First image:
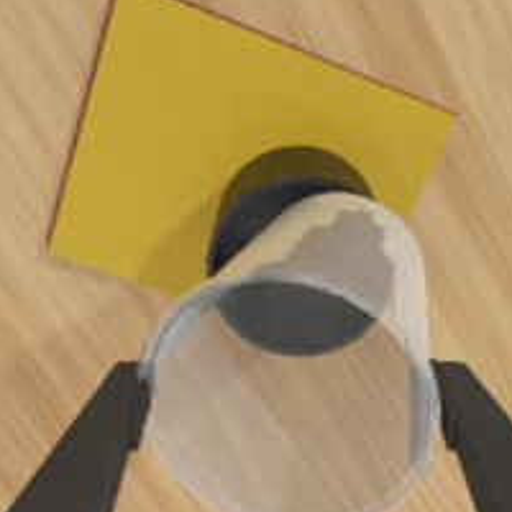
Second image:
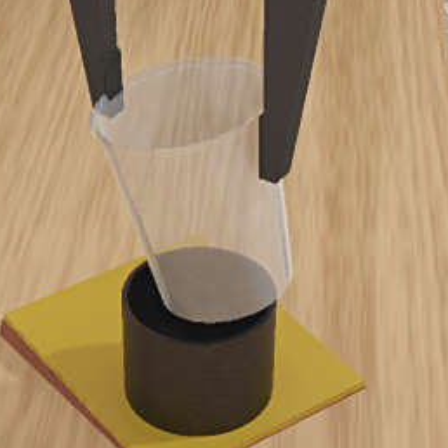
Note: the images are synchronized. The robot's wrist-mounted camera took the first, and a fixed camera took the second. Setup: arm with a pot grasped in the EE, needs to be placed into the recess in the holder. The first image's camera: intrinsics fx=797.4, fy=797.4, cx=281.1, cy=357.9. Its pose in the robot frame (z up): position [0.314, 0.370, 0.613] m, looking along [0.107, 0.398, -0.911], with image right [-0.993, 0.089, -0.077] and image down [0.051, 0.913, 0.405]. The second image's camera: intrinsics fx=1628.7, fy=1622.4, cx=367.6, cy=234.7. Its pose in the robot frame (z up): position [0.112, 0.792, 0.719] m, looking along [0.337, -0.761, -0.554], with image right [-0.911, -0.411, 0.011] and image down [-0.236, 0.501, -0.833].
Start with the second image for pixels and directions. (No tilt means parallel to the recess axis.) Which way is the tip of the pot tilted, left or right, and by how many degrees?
Right, 12 degrees
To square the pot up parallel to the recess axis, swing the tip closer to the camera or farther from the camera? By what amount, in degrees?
5 degrees farther
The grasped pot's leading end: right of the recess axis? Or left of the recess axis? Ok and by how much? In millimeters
8.7 mm right
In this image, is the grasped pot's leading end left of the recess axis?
no
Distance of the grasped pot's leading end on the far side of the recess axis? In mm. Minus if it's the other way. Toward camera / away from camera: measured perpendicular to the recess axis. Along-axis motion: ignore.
-3.5
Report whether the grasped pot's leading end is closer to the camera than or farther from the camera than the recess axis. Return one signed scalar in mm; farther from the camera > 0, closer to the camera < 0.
-3.5
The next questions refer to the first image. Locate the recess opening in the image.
[301, 271]
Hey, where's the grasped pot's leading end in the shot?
[339, 275]
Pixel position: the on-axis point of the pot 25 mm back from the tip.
[321, 318]
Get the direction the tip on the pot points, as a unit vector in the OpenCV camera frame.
[0.22, -0.47, 0.86]
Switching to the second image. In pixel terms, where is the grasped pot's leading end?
[227, 281]
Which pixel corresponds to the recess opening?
[199, 294]
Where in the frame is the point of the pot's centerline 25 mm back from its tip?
[210, 215]
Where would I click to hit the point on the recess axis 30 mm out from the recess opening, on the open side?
[199, 218]
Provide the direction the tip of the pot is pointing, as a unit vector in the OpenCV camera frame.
[0.15, 0.82, 0.55]
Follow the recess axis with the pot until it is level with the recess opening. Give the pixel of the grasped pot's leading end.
[227, 301]
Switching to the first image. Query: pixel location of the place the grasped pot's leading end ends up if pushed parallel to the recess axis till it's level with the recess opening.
[337, 264]
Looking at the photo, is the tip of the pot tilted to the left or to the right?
To the right.
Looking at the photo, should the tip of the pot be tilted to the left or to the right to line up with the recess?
To the left.
